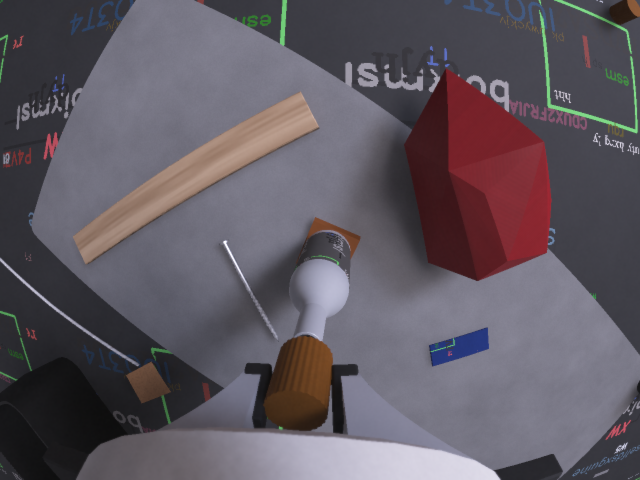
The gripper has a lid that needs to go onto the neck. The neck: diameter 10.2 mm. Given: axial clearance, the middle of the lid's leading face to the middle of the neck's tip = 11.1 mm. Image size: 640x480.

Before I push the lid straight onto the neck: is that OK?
Not yet. Shift the lid 0.7 mm to the left and 3.6 mm away from the viewer. Then slide it straight on.

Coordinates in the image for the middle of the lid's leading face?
(306, 357)

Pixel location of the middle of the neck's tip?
(306, 344)

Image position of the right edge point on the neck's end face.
(321, 347)

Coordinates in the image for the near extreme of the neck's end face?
(309, 332)

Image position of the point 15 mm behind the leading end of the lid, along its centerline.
(299, 391)

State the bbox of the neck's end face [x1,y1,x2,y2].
[291, 332, 321, 356]

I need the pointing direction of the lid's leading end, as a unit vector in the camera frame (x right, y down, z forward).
[0.09, -0.34, 0.94]

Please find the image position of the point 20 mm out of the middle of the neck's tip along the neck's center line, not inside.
(297, 384)

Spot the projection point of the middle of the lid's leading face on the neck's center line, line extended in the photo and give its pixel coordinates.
(301, 365)

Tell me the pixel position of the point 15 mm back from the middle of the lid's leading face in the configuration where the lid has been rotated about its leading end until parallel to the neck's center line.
(298, 391)

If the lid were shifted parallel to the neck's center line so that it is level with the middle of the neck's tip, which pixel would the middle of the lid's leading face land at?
(310, 336)
